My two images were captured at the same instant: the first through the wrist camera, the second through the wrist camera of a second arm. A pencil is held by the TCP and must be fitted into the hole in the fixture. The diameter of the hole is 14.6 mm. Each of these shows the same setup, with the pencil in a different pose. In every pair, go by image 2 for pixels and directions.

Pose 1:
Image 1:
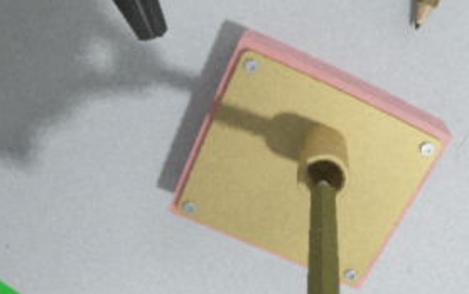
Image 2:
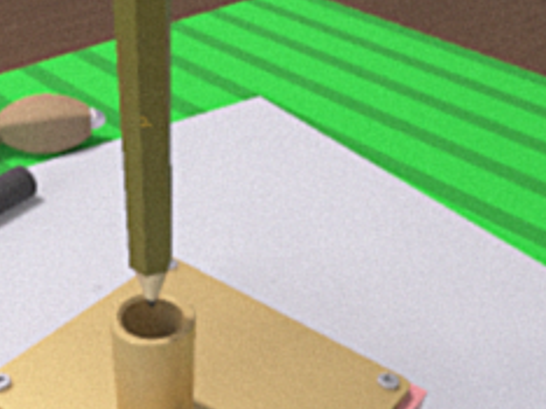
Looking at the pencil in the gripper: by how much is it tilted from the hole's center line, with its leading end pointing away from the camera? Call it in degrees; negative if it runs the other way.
0

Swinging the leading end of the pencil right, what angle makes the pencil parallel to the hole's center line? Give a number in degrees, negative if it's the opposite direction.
0

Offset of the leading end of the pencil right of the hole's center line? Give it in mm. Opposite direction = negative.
0.0

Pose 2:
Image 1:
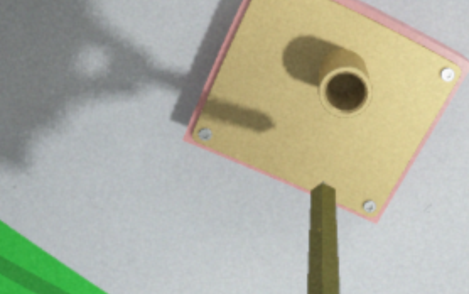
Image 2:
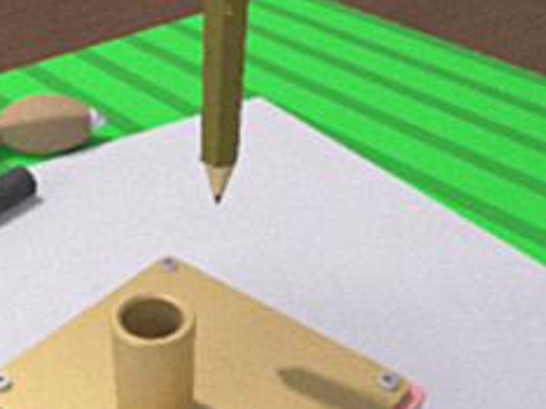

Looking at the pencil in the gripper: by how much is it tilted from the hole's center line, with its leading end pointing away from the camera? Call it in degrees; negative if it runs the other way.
0

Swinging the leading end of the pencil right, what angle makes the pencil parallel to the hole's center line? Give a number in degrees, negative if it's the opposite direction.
0

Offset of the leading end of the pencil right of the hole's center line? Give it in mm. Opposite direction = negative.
15.2

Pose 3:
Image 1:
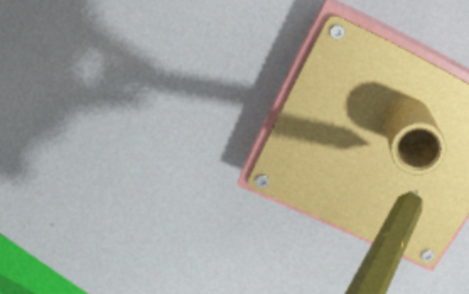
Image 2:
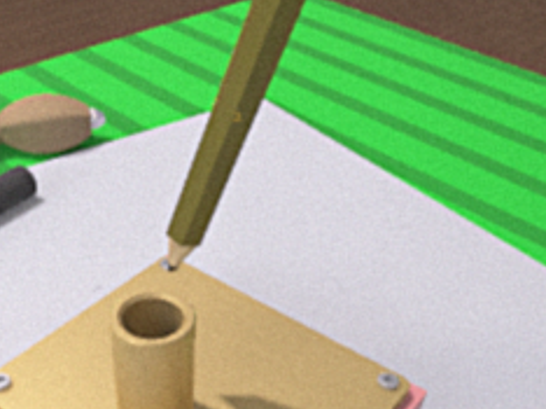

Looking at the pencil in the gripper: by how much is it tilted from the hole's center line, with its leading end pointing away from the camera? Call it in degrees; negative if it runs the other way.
6

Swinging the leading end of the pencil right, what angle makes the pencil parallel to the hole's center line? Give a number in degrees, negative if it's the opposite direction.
17

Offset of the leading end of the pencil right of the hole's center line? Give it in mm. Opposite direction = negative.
4.4

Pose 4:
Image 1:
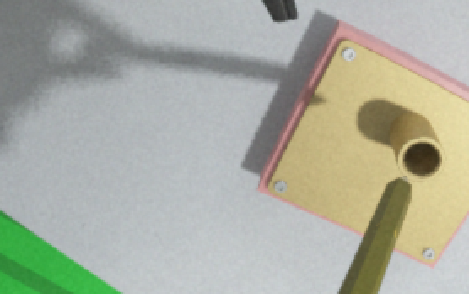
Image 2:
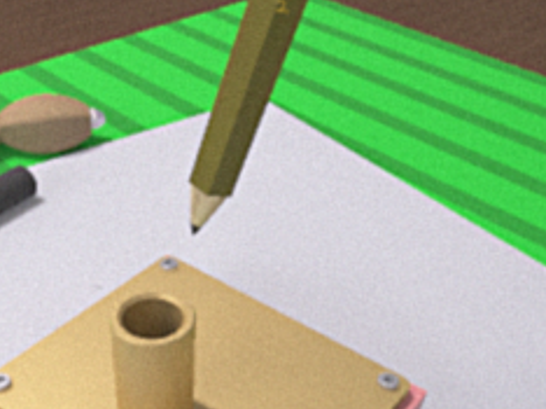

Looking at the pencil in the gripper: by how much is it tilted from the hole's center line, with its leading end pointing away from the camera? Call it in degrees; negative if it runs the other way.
3

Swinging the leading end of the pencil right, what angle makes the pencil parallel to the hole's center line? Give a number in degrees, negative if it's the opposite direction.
15

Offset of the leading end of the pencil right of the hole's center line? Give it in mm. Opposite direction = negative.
8.8

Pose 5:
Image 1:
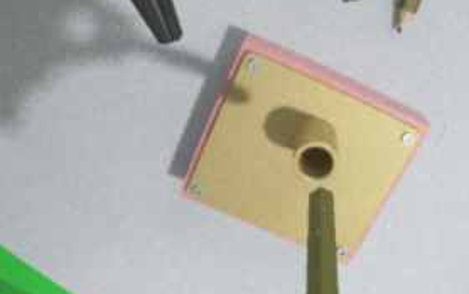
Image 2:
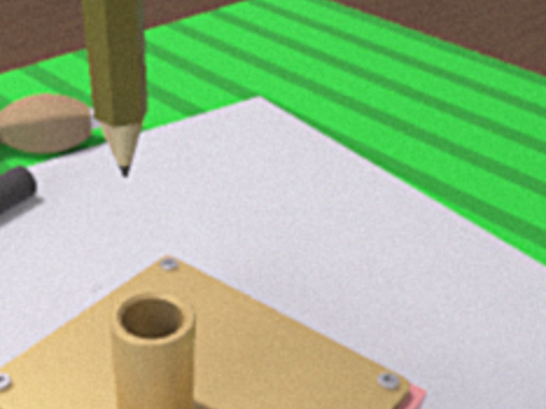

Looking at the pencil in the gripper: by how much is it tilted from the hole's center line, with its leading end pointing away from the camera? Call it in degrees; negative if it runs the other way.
1

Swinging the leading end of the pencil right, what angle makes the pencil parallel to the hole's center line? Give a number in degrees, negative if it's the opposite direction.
-1

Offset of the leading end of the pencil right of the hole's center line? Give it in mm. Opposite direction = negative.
-4.3
